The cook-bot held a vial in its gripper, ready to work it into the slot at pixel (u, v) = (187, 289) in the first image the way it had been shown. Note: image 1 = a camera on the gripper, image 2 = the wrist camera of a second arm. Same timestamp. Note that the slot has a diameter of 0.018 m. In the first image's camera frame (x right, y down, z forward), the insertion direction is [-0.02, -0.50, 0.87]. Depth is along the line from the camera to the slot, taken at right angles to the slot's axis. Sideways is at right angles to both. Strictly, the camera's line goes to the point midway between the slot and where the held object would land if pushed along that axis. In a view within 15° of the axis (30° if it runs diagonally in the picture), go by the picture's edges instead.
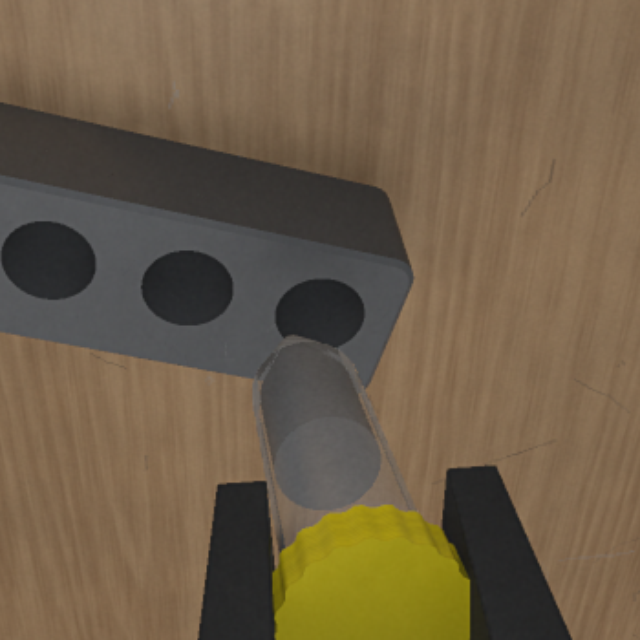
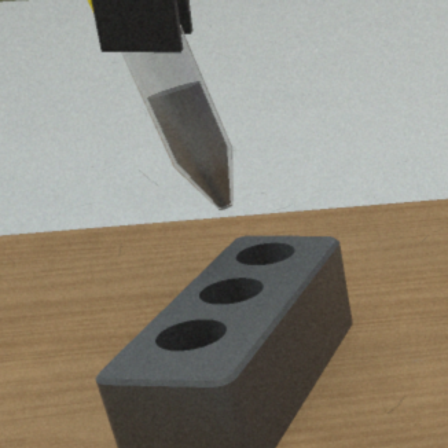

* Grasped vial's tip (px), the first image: (292, 346)
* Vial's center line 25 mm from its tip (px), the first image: (315, 423)
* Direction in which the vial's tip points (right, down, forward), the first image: [-0.10, -0.30, 0.95]
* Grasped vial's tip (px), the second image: (225, 207)
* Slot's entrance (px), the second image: (231, 290)
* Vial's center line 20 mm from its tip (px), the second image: (196, 142)
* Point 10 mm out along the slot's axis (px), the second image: (224, 259)
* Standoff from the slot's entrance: 18 mm
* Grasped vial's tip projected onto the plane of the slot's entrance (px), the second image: (238, 264)
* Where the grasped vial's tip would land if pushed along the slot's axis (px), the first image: (286, 285)
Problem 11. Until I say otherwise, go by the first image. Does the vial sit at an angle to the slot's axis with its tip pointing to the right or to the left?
Left
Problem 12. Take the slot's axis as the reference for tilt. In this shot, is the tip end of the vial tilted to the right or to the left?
It's tilted to the left.
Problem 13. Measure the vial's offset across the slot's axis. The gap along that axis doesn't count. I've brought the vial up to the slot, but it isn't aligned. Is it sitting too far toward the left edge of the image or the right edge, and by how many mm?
The right edge, 19 mm
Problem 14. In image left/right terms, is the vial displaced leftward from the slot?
No
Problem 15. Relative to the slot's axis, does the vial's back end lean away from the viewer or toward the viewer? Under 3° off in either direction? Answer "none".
Toward
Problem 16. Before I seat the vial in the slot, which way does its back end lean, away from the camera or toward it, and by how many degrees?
Toward the camera, by 12 degrees.
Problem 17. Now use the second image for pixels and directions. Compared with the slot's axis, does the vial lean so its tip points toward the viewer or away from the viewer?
Toward
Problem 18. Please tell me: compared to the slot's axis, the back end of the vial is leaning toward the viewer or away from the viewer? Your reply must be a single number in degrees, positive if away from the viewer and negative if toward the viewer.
7
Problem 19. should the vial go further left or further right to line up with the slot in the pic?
further left
